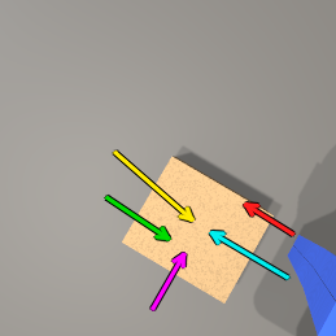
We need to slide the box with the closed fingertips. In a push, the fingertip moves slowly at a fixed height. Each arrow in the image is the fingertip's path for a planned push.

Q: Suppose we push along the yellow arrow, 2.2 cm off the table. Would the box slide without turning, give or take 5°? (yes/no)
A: yes
